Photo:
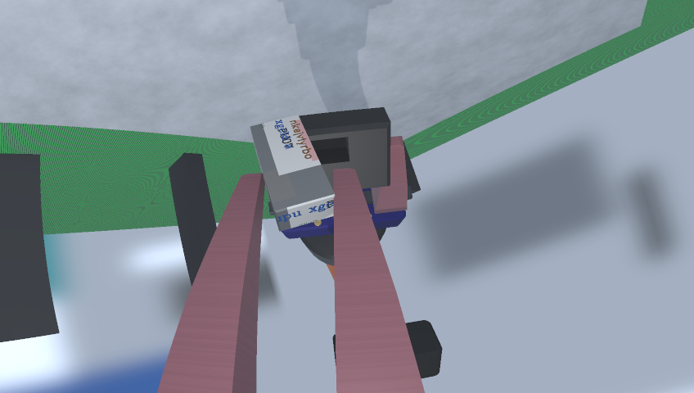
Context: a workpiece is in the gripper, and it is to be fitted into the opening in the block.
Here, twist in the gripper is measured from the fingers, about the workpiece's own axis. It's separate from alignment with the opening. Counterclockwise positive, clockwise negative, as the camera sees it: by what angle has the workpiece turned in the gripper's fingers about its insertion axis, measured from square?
-3°
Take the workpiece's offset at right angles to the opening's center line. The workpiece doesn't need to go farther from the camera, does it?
Yes, it does.
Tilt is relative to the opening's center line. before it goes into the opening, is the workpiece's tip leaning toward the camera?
yes
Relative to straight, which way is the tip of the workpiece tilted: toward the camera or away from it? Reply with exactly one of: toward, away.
toward
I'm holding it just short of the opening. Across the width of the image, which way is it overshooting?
To the left.
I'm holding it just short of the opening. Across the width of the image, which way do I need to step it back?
To the right.
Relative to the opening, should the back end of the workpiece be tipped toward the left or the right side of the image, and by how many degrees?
Toward the left side, 16 degrees
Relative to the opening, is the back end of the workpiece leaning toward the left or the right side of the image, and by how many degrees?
Toward the right side, 16 degrees
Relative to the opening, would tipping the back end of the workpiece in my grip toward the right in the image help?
No
